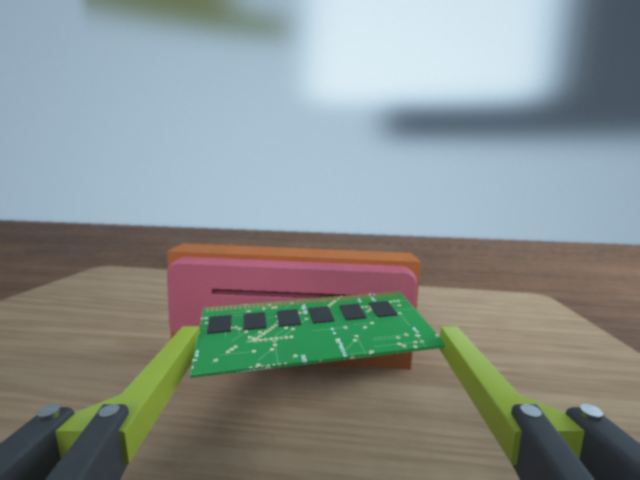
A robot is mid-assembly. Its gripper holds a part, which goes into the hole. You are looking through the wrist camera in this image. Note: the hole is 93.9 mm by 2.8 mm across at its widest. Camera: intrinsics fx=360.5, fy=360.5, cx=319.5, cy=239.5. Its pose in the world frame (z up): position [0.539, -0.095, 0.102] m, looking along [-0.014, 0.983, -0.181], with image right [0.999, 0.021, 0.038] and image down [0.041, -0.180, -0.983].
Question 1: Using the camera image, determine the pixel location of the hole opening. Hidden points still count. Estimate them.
(305, 295)
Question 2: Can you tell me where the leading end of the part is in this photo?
(306, 300)
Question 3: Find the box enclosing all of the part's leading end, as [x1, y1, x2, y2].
[208, 291, 394, 310]
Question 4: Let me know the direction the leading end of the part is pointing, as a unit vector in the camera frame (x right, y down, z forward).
[-0.20, -0.32, 0.93]
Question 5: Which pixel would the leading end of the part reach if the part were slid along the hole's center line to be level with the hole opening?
(307, 293)
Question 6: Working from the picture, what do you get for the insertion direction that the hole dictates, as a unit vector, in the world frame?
[0.00, 1.00, 0.00]
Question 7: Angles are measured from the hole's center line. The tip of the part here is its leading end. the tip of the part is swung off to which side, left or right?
left
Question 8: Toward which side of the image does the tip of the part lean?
Left
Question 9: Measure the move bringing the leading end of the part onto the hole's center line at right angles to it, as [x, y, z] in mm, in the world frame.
[-1.0, 0.0, -1.5]
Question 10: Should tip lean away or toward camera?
away
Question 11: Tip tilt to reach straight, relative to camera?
7° away from the camera.
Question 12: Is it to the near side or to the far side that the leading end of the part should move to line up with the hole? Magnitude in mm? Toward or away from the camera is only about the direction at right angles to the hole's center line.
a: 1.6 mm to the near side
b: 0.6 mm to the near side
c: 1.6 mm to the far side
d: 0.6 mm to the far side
c
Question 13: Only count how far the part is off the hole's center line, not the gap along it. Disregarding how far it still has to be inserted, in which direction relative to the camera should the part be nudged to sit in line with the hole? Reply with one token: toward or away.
away
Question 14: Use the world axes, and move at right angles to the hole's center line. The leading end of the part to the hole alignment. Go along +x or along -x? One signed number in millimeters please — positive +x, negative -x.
-1.0
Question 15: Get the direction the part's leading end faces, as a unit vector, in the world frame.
[-0.22, 0.96, 0.14]
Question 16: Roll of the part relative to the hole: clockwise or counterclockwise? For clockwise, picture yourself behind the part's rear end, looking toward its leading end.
Counterclockwise
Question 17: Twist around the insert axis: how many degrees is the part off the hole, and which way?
2°, counterclockwise
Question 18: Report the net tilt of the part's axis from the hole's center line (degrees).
15°
